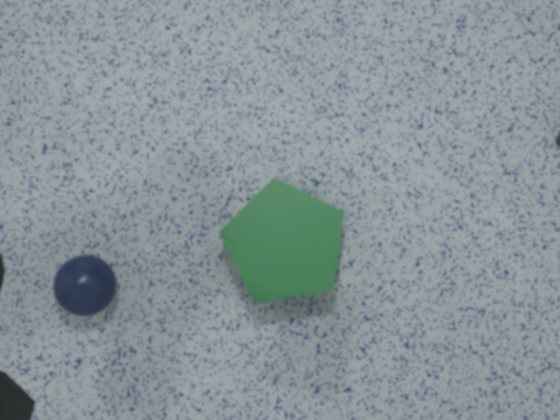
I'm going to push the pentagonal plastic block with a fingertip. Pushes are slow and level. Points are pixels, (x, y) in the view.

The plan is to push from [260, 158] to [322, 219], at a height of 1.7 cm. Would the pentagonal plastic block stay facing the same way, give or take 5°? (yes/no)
no
